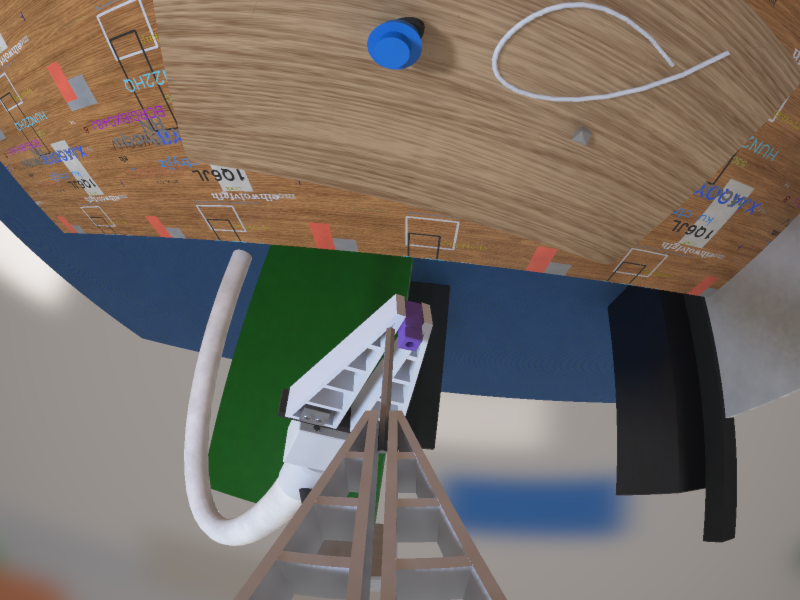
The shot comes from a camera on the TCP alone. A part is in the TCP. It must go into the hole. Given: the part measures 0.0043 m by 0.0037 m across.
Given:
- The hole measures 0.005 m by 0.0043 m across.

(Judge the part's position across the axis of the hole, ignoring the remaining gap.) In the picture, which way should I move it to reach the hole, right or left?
right
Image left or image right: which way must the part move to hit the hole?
Image right
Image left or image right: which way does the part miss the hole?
Image left
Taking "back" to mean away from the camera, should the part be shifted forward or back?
back
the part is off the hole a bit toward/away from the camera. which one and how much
toward, 11.8 mm
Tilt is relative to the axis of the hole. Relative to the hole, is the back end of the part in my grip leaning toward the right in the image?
No
